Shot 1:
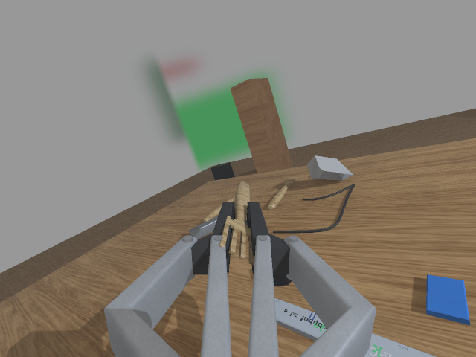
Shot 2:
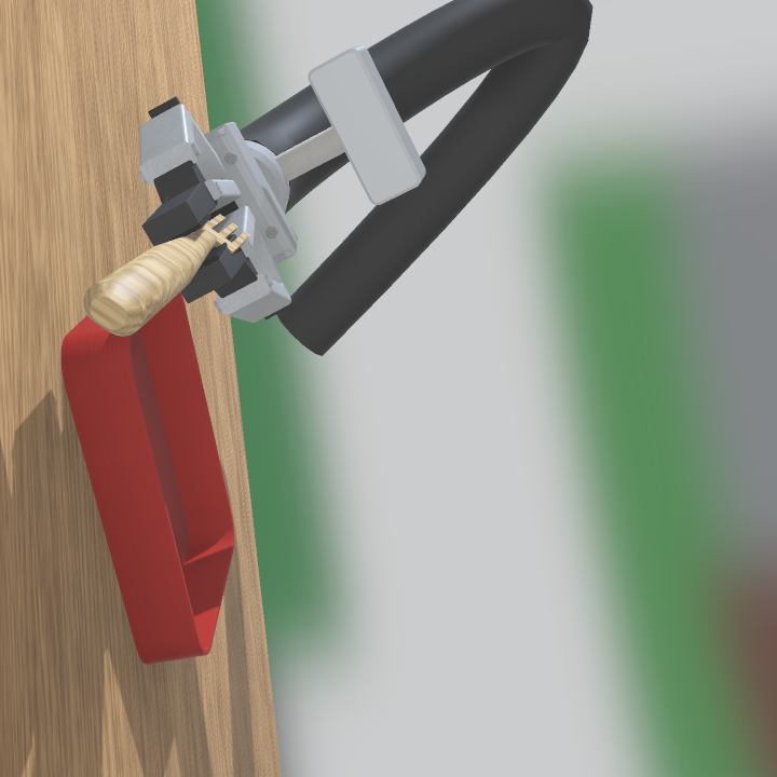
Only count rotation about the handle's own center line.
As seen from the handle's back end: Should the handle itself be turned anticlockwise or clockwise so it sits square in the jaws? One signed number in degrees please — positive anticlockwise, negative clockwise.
+28
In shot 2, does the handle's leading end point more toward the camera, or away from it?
Toward
